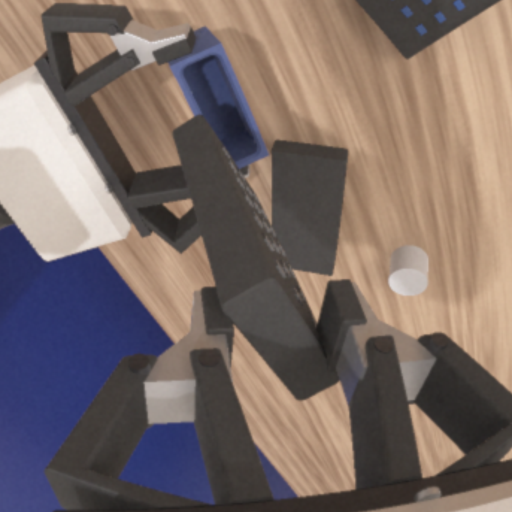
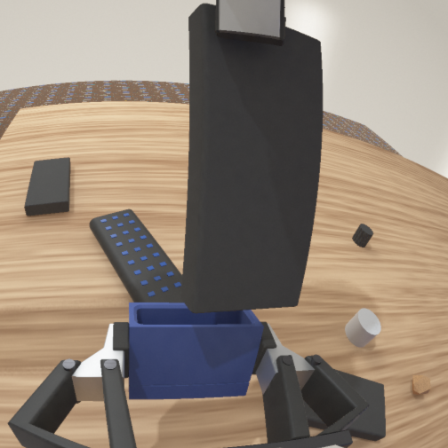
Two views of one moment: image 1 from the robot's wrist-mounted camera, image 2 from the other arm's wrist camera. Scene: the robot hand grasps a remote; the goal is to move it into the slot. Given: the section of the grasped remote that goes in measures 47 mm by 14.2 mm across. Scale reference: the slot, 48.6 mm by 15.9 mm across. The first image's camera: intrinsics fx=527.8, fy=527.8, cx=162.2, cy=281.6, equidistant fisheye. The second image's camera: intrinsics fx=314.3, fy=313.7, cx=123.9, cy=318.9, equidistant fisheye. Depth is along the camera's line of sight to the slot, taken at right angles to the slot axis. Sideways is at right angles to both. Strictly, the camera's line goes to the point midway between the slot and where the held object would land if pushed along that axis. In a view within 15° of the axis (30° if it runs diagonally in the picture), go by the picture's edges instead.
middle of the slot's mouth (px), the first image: (222, 112)
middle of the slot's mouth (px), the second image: (194, 314)
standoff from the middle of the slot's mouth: 11.0 mm
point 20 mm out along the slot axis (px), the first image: (232, 130)
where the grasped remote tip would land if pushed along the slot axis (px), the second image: (237, 327)
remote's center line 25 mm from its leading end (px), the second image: (251, 238)

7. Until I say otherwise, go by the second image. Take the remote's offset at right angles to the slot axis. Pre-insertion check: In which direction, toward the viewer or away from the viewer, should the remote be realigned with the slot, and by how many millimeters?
Away from the viewer, 6.1 mm

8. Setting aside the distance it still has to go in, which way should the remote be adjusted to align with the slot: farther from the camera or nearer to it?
Farther

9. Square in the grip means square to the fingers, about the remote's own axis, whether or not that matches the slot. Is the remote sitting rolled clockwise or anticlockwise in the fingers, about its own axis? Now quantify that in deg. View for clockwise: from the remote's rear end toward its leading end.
32 degrees anticlockwise
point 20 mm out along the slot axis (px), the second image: (199, 268)
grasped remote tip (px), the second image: (242, 302)

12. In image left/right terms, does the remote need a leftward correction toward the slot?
Yes

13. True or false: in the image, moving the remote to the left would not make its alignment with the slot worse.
True

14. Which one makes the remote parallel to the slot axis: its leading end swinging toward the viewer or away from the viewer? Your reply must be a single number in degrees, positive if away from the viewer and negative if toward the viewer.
0

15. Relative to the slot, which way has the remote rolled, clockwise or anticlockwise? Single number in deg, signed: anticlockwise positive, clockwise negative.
8
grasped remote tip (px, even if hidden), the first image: (216, 165)
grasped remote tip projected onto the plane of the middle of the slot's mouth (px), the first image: (211, 154)

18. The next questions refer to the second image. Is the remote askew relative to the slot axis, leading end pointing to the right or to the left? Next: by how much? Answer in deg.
0 degrees
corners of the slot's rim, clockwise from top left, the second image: (136, 305), (242, 306), (254, 322), (137, 323)

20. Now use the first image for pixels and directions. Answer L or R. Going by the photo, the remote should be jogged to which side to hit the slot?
R

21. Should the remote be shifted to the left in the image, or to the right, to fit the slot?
It should be shifted to the right.
